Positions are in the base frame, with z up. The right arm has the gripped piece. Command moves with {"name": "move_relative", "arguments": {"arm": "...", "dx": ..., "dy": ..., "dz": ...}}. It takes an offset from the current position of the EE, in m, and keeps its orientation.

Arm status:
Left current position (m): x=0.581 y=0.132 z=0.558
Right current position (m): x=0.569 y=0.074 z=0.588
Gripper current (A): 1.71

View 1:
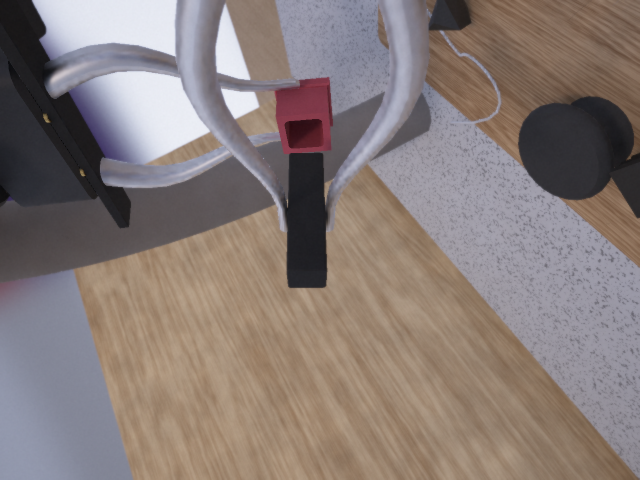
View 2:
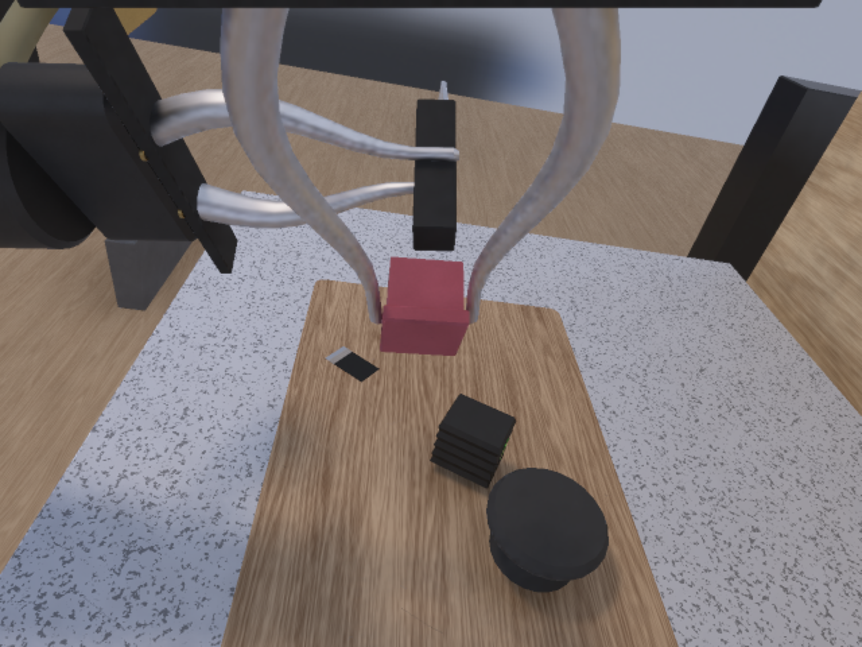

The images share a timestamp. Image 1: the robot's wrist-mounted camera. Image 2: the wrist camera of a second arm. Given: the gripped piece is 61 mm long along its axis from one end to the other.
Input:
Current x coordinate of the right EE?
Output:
0.569 m
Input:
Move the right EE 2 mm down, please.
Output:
{"name": "move_relative", "arguments": {"arm": "right", "dx": 0.000, "dy": 0.000, "dz": -0.002}}
